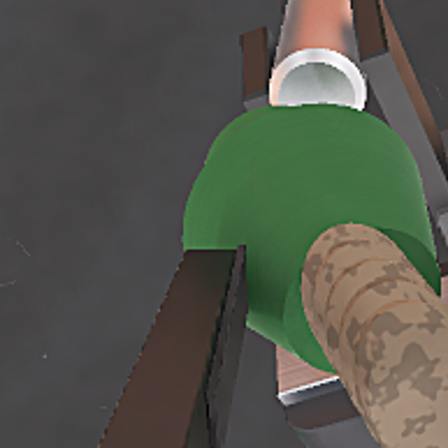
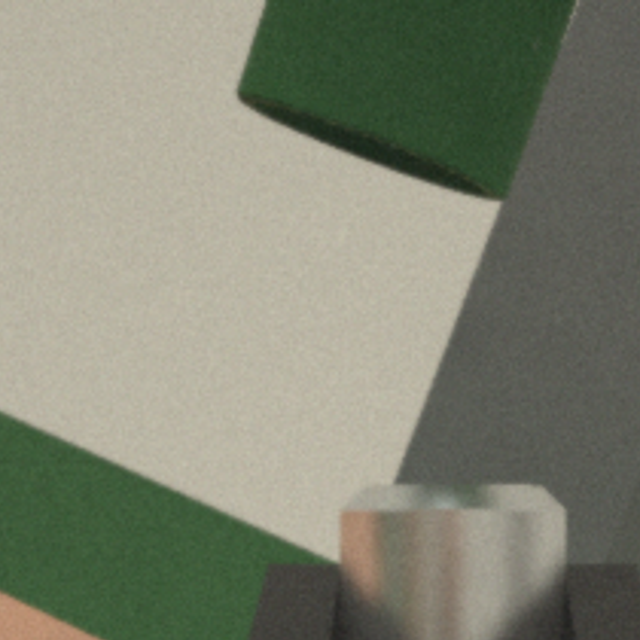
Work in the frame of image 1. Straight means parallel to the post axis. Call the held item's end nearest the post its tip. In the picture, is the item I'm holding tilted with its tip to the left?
Yes
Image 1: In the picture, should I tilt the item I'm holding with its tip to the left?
No
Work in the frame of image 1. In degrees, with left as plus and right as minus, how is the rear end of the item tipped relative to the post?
-19.7°
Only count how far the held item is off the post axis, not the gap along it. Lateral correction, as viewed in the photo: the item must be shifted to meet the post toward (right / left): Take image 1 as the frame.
Right
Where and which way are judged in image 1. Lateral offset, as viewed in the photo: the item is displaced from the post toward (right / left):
Left
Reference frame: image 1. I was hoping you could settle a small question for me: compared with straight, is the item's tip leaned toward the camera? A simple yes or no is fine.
No
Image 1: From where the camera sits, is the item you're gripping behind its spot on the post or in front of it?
Behind
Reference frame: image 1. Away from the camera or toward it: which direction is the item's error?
Away from the camera.
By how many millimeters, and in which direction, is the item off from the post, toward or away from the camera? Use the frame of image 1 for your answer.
2.6 mm away from the camera
